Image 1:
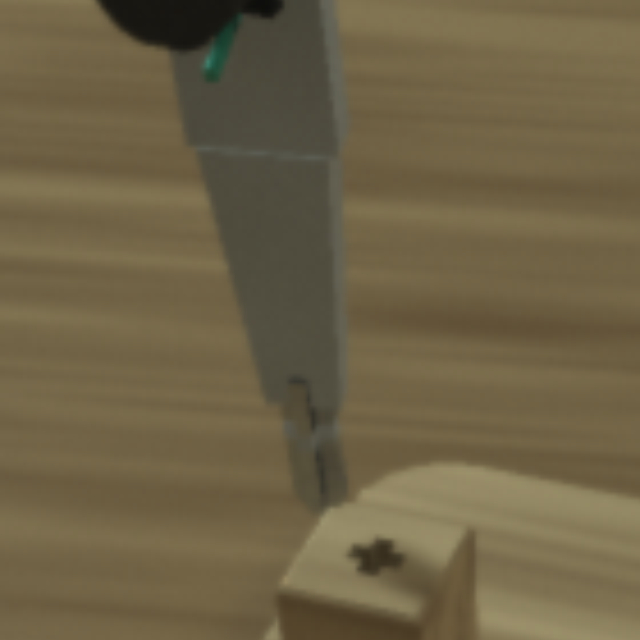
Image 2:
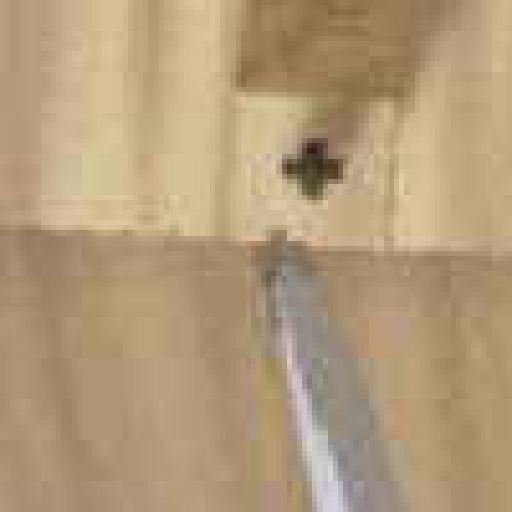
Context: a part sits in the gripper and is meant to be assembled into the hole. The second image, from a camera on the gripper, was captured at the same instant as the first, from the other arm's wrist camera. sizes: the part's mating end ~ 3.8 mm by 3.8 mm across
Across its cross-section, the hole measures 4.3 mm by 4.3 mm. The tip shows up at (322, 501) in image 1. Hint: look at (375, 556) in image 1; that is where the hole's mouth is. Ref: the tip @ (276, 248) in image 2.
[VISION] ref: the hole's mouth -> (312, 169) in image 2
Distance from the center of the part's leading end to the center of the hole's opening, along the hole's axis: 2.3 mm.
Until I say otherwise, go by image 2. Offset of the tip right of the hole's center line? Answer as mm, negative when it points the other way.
-1.9
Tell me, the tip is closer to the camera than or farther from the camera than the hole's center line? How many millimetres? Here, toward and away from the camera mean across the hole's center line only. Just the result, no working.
farther, 5.1 mm
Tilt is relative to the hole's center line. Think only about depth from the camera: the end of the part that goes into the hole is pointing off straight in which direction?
Away from the camera
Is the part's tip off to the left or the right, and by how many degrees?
The left, 10°
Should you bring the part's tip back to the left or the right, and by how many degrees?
The right, 10°
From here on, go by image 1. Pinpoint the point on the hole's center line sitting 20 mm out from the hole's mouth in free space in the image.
(362, 331)
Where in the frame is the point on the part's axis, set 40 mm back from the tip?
(258, 70)
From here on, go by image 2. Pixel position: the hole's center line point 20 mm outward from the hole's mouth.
(302, 296)
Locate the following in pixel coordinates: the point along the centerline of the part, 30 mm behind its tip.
(341, 453)
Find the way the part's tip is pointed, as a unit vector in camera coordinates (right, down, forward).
[-0.17, -0.29, 0.94]
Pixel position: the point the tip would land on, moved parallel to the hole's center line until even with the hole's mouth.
(278, 234)
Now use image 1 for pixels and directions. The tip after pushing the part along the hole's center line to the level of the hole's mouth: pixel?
(324, 526)
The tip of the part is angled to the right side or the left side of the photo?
It is angled to the right side.
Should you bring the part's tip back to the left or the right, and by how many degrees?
The left, 3°
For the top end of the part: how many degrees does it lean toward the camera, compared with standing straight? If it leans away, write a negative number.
+9°
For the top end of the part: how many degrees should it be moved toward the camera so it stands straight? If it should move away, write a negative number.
-9°
